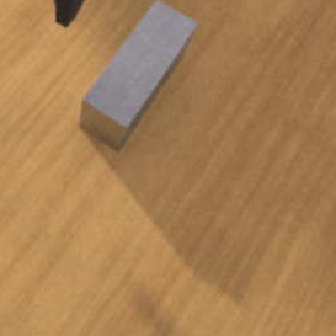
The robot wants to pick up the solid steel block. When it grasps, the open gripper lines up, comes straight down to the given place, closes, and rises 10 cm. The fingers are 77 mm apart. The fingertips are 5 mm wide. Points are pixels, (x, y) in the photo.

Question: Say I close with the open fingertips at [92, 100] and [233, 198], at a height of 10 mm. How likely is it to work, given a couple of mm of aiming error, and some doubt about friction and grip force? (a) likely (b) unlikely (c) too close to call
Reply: c
